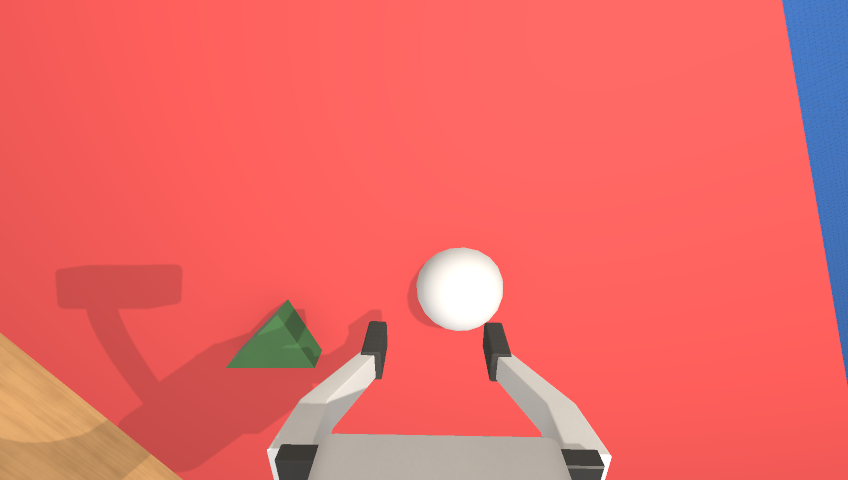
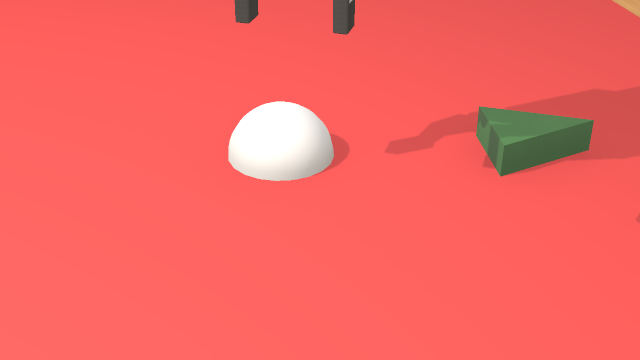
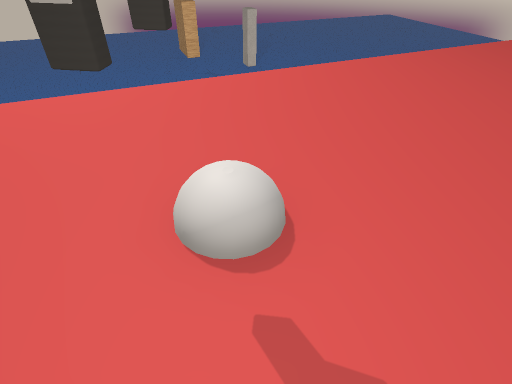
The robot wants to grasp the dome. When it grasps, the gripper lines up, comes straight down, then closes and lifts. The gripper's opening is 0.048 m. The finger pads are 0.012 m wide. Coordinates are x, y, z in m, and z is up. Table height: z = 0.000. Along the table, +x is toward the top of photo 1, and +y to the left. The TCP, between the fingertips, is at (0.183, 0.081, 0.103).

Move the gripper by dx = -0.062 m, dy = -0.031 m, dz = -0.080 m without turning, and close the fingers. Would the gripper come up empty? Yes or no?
Yes

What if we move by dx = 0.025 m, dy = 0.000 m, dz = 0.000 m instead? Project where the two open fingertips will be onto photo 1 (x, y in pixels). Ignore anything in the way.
(385, 290) and (486, 291)

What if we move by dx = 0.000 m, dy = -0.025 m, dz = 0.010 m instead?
(438, 348) and (540, 349)

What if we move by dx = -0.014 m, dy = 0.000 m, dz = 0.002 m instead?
(388, 357) and (482, 359)

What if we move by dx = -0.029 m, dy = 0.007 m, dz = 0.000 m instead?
(376, 378) and (466, 379)

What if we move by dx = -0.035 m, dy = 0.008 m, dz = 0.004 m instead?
(373, 392) and (464, 393)

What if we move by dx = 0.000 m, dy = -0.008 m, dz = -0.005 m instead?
(403, 328) and (497, 329)

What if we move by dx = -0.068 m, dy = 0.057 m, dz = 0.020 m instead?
(279, 463) and (370, 465)

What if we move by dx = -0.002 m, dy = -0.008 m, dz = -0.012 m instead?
(405, 322) and (495, 323)
